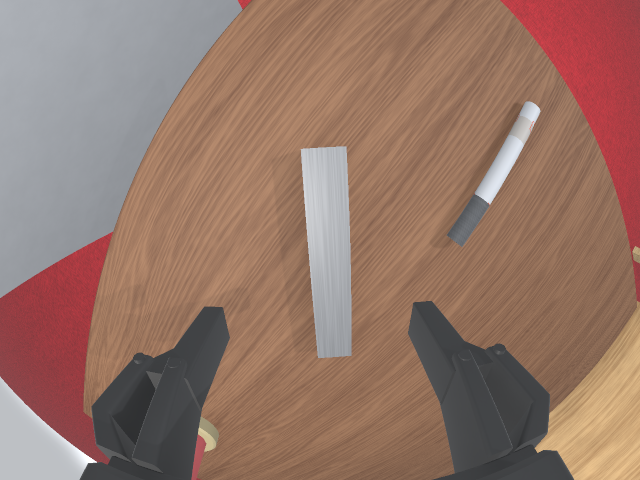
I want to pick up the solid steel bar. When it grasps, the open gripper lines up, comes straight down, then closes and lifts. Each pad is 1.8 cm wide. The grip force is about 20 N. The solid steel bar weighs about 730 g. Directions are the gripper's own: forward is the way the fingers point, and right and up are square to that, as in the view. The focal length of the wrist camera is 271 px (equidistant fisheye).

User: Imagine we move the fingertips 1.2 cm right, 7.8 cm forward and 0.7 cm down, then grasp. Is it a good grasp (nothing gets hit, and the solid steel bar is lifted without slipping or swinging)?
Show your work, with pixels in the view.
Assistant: Open fingertips: (274, 268) and (391, 265)
Their height above the table: 1.6 cm
Way in: clear.
The fingers overlap it by 0.3 cm from their tips.
Width at the pads: 2.9 cm
Once gripped, the pads press on it head-on.
Weight: about 730 g
Center of mass: (329, 264), 0.1 cm horizontally from the middle of where it's gripped
The pads can hold that.
Answer: Yes.

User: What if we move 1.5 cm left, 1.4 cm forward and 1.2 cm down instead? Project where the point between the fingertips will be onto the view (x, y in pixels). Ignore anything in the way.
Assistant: (289, 327)

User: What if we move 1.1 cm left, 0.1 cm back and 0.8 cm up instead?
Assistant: (292, 311)
